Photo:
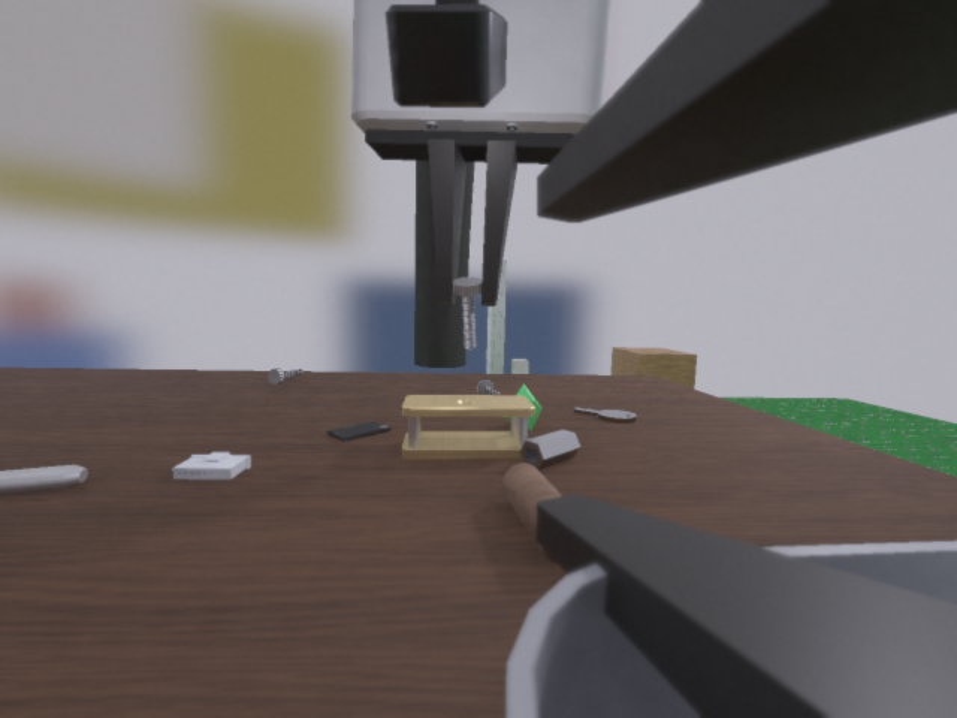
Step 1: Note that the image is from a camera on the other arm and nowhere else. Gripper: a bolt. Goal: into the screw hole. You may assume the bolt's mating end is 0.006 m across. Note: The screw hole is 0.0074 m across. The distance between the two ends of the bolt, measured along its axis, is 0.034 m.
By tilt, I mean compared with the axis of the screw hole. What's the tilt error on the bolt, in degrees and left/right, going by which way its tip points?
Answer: 3° right
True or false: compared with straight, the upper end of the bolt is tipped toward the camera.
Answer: True
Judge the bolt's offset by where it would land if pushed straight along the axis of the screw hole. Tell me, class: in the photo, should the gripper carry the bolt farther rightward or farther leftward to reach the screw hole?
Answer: It should carry it farther leftward.
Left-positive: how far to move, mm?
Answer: 1.3 mm
